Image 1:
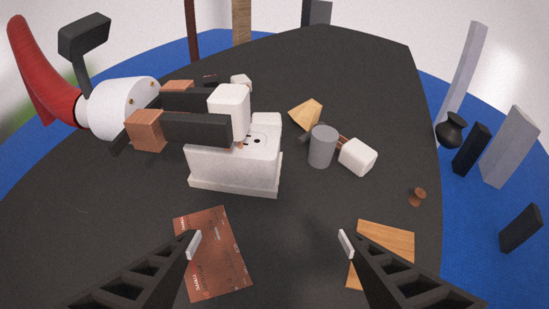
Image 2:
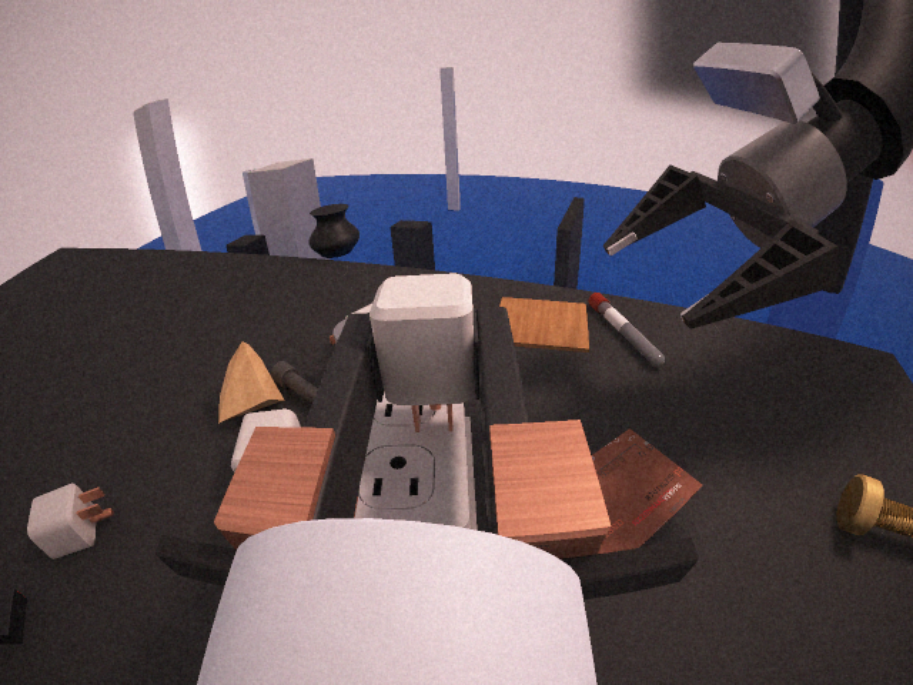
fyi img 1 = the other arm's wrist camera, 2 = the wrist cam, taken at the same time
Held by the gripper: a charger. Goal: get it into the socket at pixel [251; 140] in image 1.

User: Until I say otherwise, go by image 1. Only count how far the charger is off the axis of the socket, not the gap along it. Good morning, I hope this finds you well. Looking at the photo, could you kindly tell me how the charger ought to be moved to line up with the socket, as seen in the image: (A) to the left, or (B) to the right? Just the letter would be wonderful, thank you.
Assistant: B

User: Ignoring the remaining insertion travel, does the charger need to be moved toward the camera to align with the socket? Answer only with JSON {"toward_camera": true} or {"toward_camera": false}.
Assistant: {"toward_camera": false}

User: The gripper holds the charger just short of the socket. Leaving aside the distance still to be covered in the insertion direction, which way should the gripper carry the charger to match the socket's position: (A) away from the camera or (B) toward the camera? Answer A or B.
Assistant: A

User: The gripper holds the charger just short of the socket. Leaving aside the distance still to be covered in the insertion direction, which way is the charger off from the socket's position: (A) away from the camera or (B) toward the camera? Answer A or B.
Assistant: B
